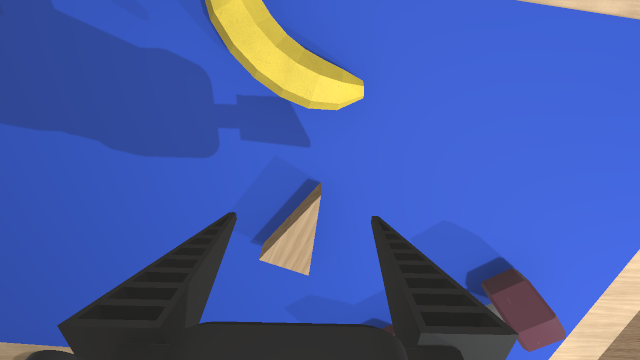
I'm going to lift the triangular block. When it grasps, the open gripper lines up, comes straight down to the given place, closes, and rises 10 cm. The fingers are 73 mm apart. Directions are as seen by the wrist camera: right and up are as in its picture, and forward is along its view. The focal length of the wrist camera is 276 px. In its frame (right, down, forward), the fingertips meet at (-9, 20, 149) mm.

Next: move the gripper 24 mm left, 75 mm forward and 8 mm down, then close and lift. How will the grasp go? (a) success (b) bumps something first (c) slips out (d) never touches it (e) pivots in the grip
a
